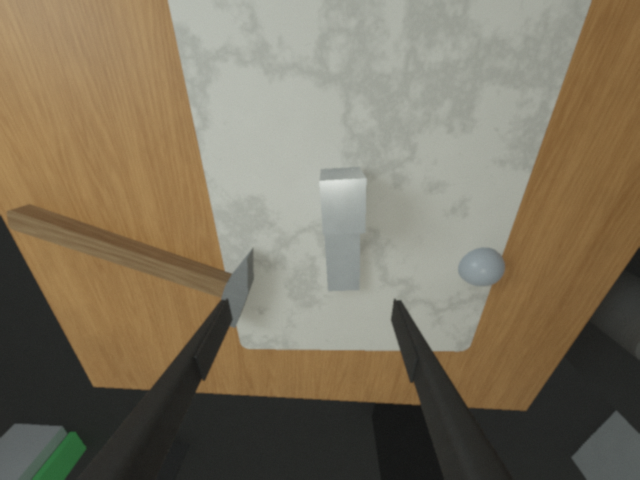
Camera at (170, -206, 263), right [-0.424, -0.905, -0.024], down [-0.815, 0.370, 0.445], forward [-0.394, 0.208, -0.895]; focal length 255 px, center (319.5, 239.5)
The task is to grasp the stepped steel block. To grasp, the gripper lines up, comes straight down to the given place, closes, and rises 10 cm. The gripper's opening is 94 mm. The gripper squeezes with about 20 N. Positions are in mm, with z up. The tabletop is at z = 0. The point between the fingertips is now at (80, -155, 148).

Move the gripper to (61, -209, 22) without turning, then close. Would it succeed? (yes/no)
no

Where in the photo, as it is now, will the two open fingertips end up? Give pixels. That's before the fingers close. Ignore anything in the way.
(327, 221) and (421, 220)

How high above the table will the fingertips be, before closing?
22 mm

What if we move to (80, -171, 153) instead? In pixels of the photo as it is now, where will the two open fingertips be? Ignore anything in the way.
(251, 306) and (422, 307)

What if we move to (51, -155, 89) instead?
(273, 285) and (386, 285)

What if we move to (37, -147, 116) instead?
(267, 324) and (389, 324)

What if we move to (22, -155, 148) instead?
(279, 369) and (419, 371)

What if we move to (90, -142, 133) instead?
(213, 289) and (361, 289)

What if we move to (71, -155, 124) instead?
(249, 294) and (388, 294)

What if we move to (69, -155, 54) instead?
(271, 248) and (372, 247)

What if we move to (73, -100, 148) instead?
(166, 343) and (312, 344)
